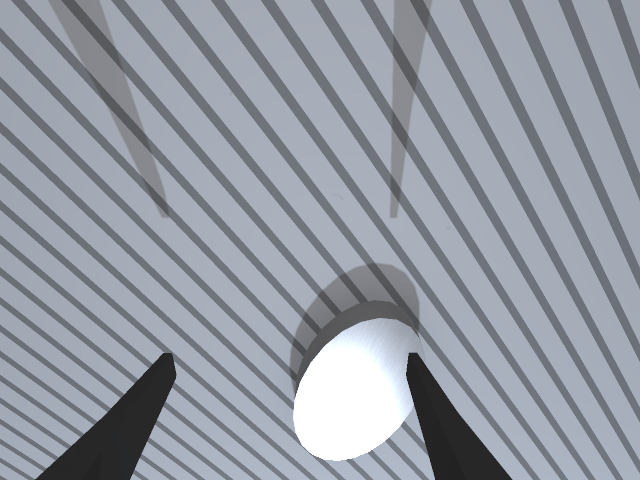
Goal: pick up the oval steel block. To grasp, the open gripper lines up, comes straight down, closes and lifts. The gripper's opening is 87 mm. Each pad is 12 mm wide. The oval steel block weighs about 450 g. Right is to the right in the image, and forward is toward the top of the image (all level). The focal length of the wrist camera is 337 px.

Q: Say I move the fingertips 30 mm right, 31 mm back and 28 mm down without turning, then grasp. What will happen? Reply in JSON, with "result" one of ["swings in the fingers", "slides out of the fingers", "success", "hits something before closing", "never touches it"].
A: {"result": "success"}

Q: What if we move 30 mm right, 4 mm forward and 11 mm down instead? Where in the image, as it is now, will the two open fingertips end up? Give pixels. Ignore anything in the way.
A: (259, 336) and (476, 336)

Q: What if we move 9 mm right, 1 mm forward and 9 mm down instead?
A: (207, 346) and (425, 345)

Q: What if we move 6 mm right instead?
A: (189, 364) and (422, 363)

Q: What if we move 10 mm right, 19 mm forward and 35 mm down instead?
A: (221, 275) and (414, 275)
